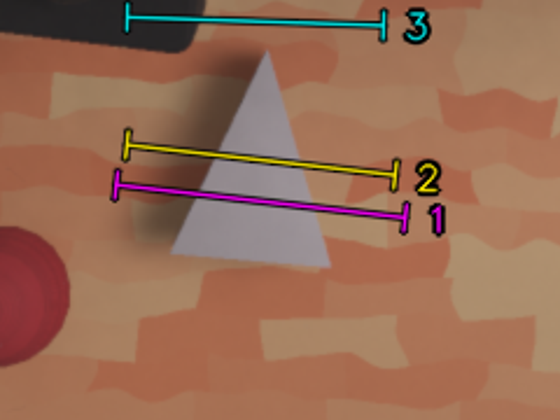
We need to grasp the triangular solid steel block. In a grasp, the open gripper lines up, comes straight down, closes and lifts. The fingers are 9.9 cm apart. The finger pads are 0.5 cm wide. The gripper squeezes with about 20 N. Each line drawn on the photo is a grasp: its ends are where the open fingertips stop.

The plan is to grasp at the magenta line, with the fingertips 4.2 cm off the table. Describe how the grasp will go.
The fingers miss it, and close on air.
